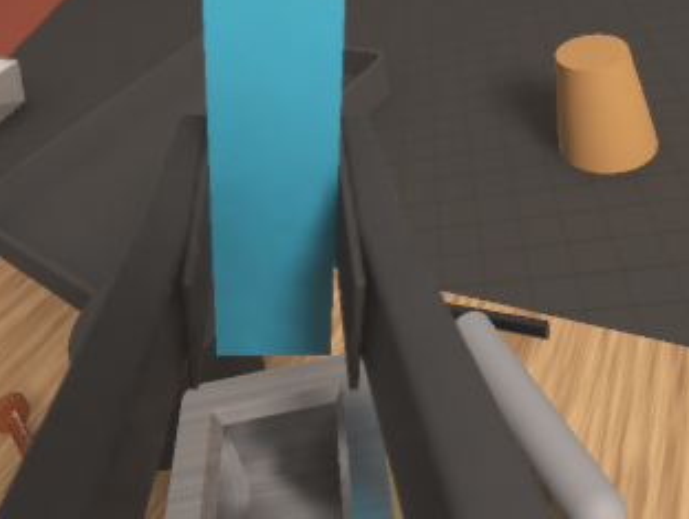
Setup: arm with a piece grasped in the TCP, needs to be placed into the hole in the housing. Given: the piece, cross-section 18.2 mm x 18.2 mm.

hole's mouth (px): (274, 462)
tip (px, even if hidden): (273, 315)
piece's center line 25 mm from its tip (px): (273, 195)
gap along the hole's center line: 16.4 mm
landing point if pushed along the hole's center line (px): (301, 382)
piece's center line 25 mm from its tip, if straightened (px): (227, 201)
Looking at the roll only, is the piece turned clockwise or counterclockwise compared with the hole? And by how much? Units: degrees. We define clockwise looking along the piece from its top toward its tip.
1° counterclockwise
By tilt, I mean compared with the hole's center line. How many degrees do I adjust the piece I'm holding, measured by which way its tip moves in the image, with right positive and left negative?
16°
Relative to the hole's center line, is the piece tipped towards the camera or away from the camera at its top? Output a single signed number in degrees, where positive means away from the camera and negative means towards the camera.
-6
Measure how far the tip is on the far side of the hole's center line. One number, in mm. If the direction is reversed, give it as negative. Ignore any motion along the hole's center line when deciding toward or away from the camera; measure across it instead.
11.5
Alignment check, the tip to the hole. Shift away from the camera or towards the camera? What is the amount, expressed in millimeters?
11.5 mm towards
